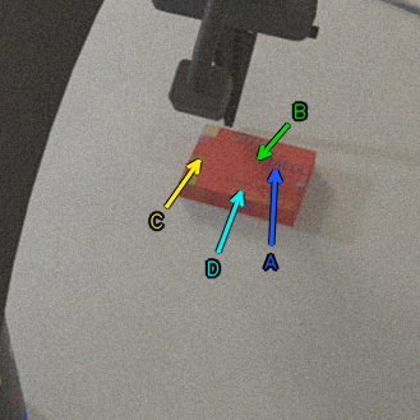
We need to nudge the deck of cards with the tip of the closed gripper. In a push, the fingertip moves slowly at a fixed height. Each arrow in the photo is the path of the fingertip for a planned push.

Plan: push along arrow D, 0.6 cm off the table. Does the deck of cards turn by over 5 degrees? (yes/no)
no
